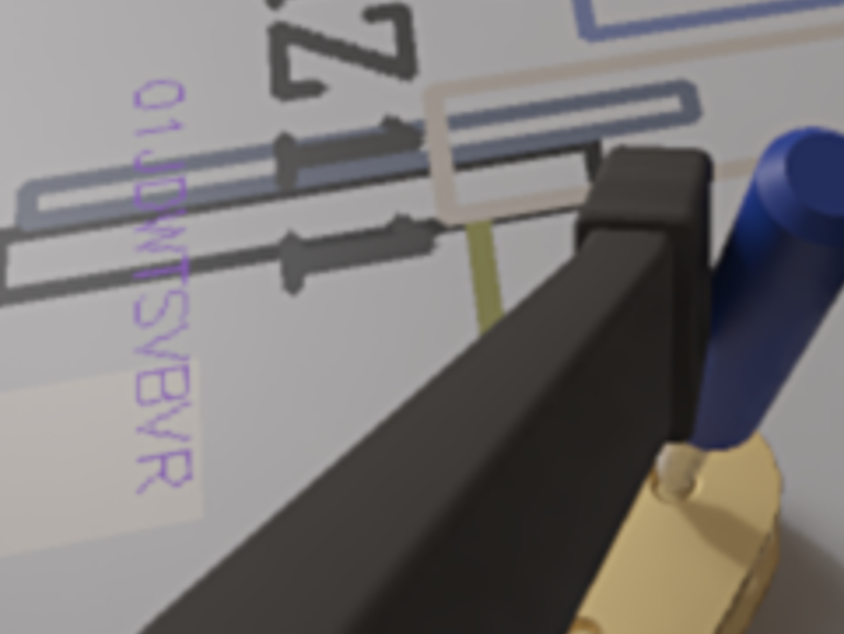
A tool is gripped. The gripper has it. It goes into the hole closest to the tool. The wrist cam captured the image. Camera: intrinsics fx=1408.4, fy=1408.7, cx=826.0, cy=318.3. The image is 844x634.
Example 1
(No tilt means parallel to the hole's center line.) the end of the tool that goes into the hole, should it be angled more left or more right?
right
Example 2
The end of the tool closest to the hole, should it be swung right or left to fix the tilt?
It should be swung right.
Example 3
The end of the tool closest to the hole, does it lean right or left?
It leans left.
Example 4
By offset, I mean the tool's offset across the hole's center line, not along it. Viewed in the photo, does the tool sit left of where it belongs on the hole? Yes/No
Yes
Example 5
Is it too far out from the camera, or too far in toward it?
Too far in toward the camera, 1.7 mm.
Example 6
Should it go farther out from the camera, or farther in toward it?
Farther out from the camera, 1.7 mm.
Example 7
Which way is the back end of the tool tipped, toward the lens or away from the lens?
Toward the lens
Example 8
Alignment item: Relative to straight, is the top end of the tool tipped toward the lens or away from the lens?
The top end is tipped 3° toward the lens.
